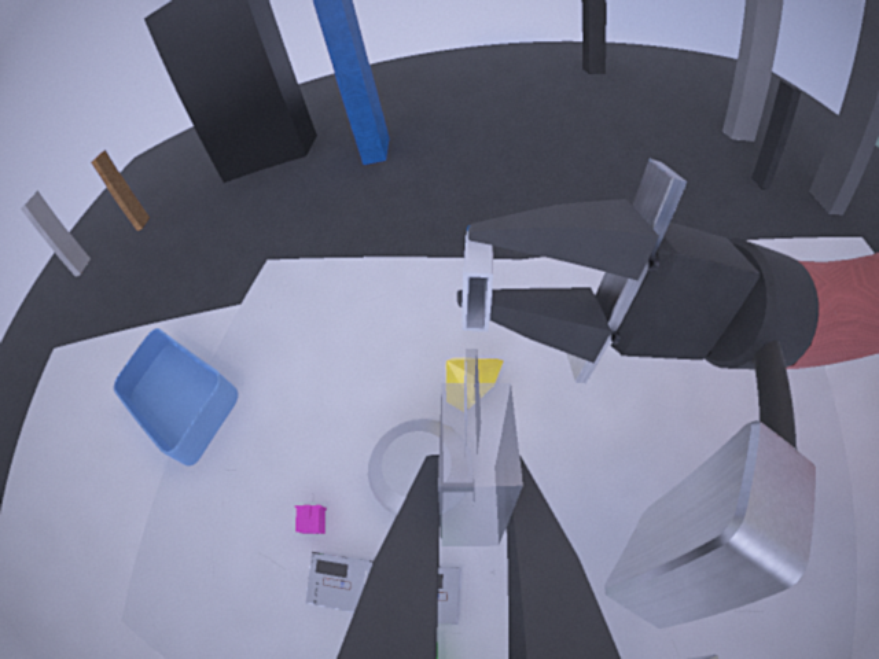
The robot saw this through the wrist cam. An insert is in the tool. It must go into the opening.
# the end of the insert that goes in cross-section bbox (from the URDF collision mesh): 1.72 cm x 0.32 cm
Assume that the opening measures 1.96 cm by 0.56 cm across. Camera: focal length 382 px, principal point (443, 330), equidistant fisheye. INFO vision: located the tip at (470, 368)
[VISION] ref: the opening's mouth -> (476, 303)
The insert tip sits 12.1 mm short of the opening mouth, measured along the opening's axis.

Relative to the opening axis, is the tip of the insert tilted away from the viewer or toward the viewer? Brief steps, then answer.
Tip at (470, 368)
30 mm back along its center line: (473, 456)
If it were straight, that would be at (464, 458)
The difference has a component of 2.1 px toward the viewer
At about 1.82 px/mm, that's 2.1 / 1.82 = 1.2 mm
Its back end leans asin(1.2 / 30) = 2° that way, so its tip points away from the viewer
Answer: Away

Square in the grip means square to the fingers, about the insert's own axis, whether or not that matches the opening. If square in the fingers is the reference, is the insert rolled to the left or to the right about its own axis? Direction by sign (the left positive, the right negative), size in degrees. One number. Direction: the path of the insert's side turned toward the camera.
0

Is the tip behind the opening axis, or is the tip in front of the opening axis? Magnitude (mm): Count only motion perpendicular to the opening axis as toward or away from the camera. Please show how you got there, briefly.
Tip at (470, 368), opening at (476, 303)
Gap along the axis ≈ 12.1 mm
Pushed straight in, it lands at (471, 339)
Its miss has a component of 35.6 px away from the viewer
Scale that way ≈ 2.41 px/mm
Offset = 35.6 / 2.41 = 14.8 mm
Answer: 14.8 mm behind

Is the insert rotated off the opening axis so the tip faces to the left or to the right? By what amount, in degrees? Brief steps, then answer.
Tip at (470, 368)
30 mm back along its center line: (473, 456)
If it were straight, that would be at (464, 458)
The difference has a component of 8.7 px to the right
At about 4.04 px/mm, that's 8.7 / 4.04 = 2.2 mm
Its back end leans asin(2.2 / 30) = 4° that way, so its tip points to the left
Answer: 4° left
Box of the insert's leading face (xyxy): [464, 348, 476, 386]
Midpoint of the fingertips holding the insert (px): (473, 458)
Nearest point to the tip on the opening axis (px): (475, 332)
